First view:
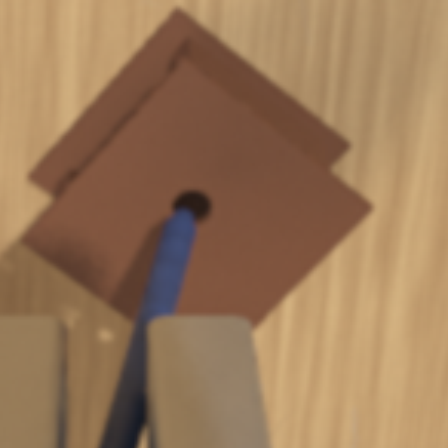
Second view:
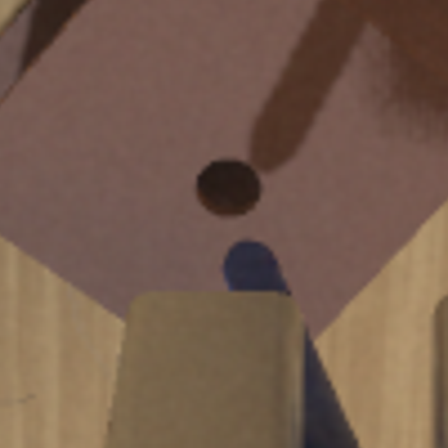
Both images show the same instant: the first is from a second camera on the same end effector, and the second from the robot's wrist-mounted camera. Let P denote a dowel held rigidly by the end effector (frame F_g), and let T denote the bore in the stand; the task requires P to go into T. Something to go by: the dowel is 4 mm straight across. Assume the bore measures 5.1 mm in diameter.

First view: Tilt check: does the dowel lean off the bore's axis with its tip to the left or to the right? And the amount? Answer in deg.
Right, 12 degrees

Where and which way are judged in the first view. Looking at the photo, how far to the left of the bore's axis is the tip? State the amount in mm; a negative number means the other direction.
1

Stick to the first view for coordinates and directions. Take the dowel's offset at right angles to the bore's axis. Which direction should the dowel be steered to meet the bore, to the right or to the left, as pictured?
It should be steered to the right.

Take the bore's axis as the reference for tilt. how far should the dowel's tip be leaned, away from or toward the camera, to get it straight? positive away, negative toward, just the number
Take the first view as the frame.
+7°

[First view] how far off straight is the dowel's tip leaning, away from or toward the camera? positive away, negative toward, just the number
-7°

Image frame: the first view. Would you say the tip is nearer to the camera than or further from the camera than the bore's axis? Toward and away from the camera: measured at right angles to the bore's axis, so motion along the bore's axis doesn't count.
Nearer

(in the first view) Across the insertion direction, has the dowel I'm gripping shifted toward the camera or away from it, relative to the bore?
It has shifted toward the camera.

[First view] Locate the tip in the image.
[182, 218]

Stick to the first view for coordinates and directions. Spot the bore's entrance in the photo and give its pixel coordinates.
[192, 208]

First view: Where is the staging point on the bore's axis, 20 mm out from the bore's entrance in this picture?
[201, 287]

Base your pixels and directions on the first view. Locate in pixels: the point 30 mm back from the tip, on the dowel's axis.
[137, 380]

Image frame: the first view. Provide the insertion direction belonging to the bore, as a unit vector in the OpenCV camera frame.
[0.00, -0.37, 0.93]

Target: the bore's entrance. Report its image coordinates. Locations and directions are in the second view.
[228, 188]

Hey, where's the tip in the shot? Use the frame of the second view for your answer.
[244, 254]

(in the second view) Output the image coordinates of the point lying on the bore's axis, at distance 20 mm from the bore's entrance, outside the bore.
[213, 325]

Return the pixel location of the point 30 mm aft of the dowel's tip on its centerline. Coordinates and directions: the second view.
[317, 428]

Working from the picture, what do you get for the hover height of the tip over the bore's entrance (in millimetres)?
7 mm

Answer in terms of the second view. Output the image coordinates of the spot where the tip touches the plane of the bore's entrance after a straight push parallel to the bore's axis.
[248, 211]

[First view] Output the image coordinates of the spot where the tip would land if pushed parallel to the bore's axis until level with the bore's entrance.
[180, 193]

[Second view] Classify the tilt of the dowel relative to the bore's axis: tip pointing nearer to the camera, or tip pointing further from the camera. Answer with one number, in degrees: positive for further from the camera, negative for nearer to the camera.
9
